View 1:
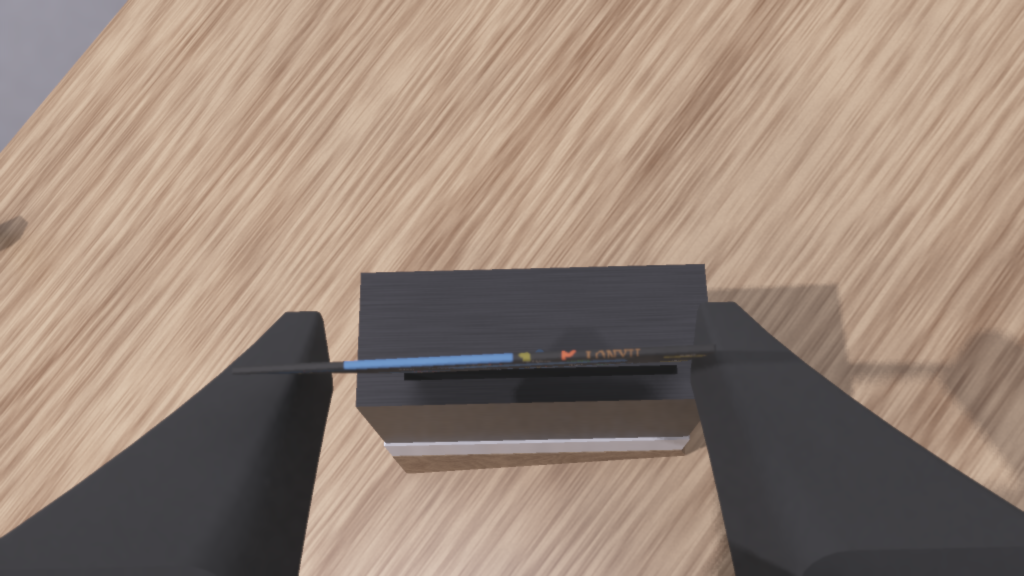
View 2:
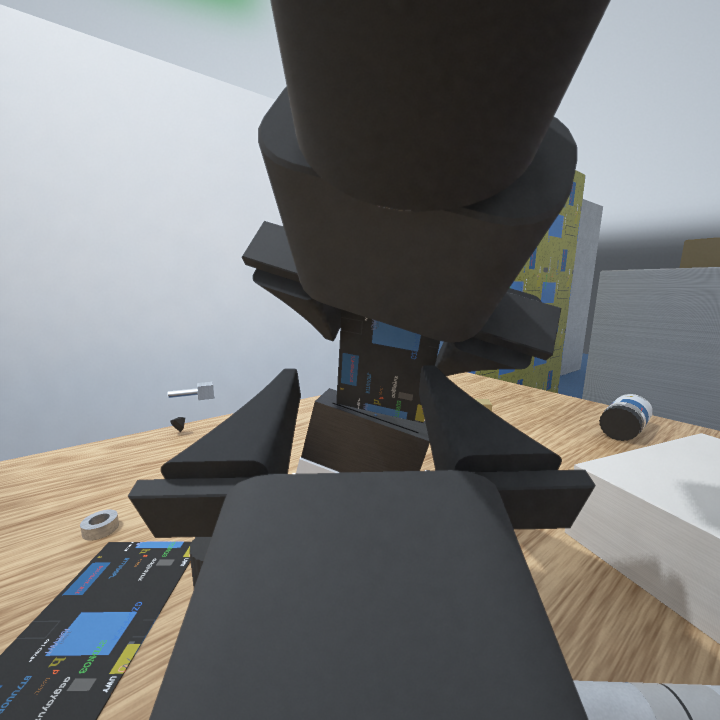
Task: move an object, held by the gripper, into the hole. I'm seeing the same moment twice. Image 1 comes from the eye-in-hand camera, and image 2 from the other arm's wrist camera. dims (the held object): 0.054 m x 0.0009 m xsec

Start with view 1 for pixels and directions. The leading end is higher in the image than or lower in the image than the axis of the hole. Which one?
higher
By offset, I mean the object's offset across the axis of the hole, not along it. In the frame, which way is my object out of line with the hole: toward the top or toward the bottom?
top
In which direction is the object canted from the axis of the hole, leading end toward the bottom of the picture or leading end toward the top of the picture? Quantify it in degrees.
15° up
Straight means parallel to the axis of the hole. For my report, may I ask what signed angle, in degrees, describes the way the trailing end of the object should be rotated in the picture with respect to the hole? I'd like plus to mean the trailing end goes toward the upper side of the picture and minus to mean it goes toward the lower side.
+15°
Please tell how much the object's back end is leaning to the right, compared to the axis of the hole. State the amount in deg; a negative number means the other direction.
-7
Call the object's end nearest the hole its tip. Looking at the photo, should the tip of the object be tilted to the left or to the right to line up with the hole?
To the left.
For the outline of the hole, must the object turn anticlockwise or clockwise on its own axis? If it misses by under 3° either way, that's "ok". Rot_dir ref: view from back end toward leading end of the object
ok
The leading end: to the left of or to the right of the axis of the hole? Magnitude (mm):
1.6 mm right
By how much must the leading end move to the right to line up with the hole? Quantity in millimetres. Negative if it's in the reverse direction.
-1.6
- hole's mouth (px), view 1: (540, 372)
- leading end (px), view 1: (548, 364)
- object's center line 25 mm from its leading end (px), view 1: (532, 363)
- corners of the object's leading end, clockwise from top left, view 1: (421, 368), (678, 356), (679, 361), (422, 372)
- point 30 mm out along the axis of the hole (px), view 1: (540, 328)
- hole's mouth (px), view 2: (374, 417)
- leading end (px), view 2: (378, 413)
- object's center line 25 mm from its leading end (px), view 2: (383, 377)
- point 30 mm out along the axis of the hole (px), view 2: (388, 371)
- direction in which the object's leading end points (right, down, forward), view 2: [-0.08, 0.88, 0.46]
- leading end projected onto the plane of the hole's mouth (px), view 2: (377, 418)
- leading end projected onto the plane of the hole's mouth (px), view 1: (548, 369)
